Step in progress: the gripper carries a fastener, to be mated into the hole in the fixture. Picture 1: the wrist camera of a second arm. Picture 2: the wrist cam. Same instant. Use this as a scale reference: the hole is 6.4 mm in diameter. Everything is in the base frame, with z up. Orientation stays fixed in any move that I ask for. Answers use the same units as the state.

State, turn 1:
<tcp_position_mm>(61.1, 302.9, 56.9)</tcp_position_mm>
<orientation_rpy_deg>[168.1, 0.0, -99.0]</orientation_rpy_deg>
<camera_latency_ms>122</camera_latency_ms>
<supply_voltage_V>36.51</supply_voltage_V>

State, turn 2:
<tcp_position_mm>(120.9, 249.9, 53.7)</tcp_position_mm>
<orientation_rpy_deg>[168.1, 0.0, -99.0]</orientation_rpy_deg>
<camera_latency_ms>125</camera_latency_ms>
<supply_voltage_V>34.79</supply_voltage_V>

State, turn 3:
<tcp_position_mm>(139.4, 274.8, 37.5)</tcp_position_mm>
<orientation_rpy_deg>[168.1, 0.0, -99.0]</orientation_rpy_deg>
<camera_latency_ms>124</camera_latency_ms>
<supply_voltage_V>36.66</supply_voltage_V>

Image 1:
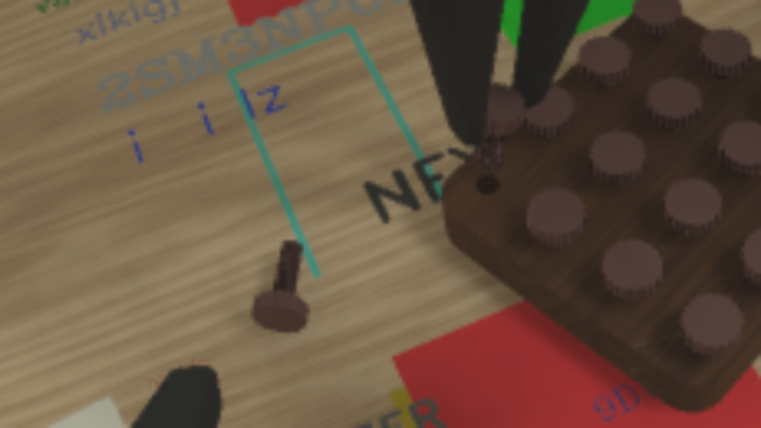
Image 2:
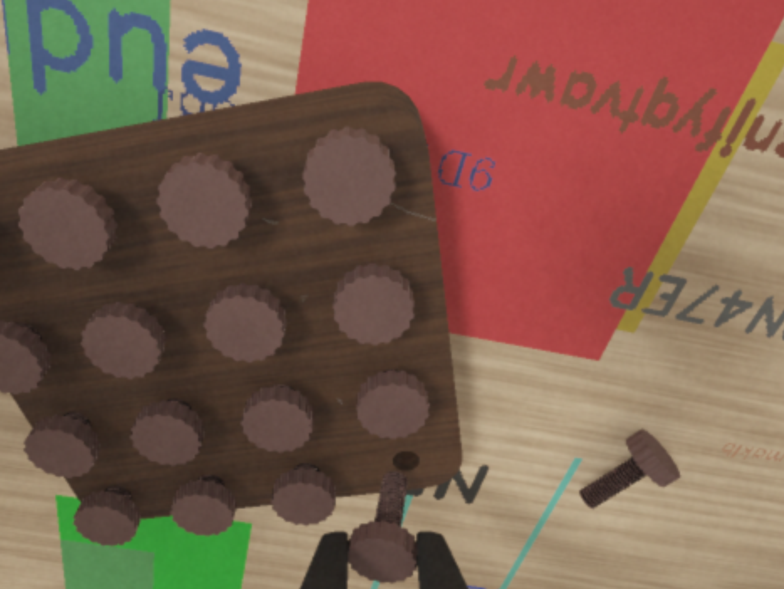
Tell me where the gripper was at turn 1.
(61.1, 302.9, 56.9)

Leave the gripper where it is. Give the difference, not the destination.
(0.0, 0.0, 0.0)

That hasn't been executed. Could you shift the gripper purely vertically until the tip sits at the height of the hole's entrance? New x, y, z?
(139.4, 274.8, 33.3)
